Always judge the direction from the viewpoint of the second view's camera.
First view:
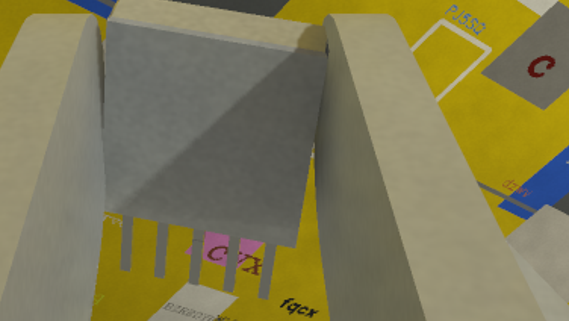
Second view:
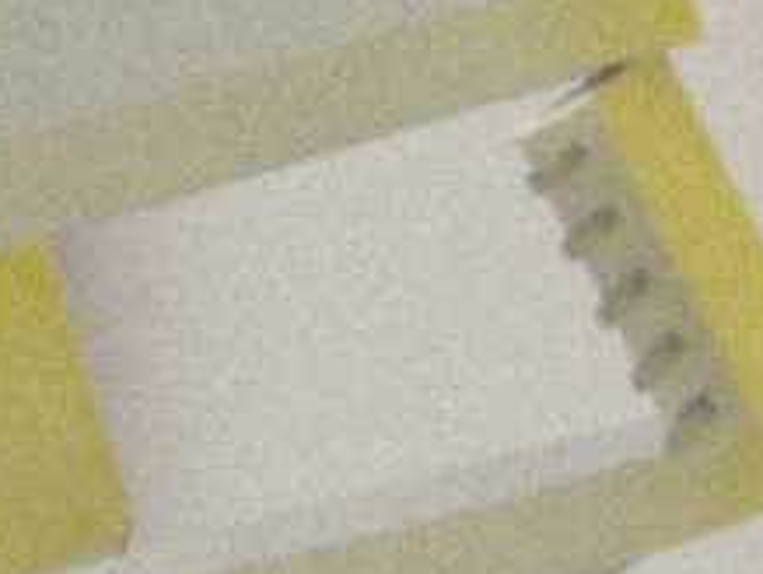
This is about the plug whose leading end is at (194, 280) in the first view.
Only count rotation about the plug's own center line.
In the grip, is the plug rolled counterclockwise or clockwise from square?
counterclockwise
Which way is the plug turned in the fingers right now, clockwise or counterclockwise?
counterclockwise
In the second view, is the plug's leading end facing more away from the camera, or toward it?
toward
